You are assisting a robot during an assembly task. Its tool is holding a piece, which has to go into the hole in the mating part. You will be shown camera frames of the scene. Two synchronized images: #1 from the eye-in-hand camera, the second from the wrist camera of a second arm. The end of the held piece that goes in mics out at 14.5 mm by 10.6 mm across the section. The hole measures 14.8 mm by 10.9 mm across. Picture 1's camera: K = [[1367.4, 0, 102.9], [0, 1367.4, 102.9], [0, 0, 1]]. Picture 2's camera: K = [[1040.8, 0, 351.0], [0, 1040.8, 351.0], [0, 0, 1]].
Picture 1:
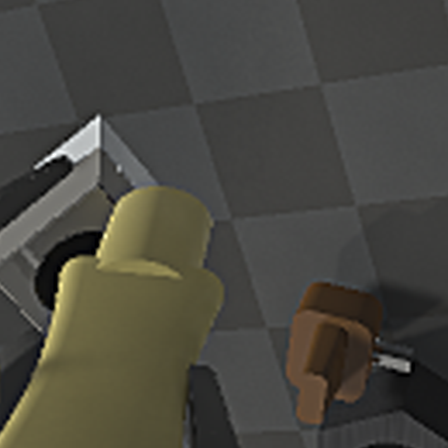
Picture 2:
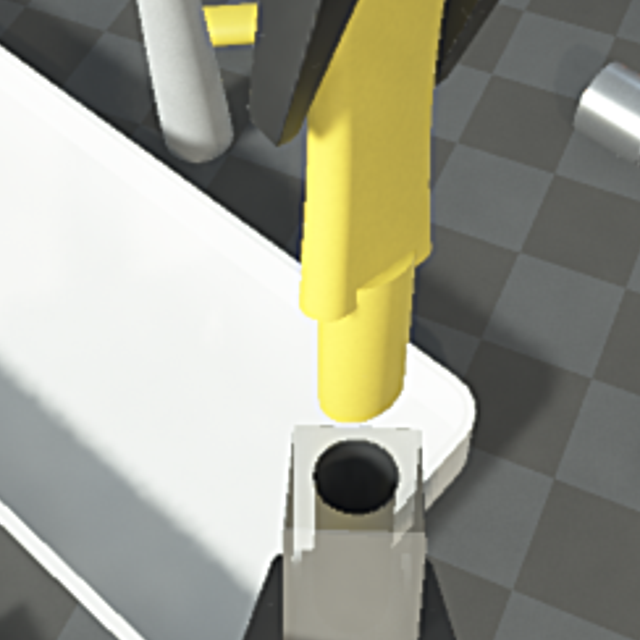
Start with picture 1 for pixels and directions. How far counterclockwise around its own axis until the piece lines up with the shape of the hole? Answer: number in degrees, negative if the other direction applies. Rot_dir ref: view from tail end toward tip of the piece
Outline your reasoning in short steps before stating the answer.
Across its tip, its midline runs from (116, 214) to (208, 222)
Matched to the hole, that would run from (127, 242) to (198, 192)
So it's rolled about 42° clockwise
Final answer: 42
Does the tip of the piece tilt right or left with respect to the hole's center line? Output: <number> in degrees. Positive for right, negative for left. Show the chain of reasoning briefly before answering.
Tip at (162, 218)
50 mm back along its center line: (107, 396)
If it were straight, that would be at (181, 347)
The difference has a component of 75.8 px left
At about 8.98 px/mm, that's 75.8 / 8.98 = 8.4 mm
Its tail end leans asin(8.4 / 50) = 10° that way, so its tip points right
Final answer: 10
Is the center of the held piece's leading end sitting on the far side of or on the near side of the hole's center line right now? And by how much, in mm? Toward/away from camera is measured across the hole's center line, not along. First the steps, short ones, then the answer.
Picture 1: tip at (162, 218), hole at (80, 272)
Picture 2: tip at (361, 391), hole at (356, 475)
Let g be the gap along the axis, d the offset away from picture 1's camera, and s the offset to the right in picture 1
s ≈ 12.4 mm
In picture 1 it looks -8.5 mm out along the axis: 0.32 g + 0.94 d - 0.09 s = -8.5
In picture 2 it looks 11.9 mm out along the axis: 0.76 g - 0.39 d + 0.52 s = 11.9
Solving: g = 2.7 mm, d = -8.8 mm
Final answer: 8.8 mm to the near side
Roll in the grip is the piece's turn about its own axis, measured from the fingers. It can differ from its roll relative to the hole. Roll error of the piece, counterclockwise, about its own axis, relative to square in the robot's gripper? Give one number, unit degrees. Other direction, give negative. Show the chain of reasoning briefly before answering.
Across its tip, its midline runs from (116, 214) to (208, 222)
Square in the fingers, that would run from (117, 213) to (208, 222)
So it's rolled about 1° counterclockwise
Final answer: 1
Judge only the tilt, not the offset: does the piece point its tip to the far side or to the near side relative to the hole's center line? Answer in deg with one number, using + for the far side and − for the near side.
-7
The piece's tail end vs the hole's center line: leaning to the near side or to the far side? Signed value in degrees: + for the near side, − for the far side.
-7
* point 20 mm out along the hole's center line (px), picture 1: (78, 320)
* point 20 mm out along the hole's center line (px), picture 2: (361, 349)
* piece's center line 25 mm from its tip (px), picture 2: (366, 259)
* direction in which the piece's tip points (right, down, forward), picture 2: [-0.02, 0.70, 0.72]
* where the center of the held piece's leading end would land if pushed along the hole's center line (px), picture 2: (361, 406)
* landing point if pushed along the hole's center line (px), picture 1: (162, 213)
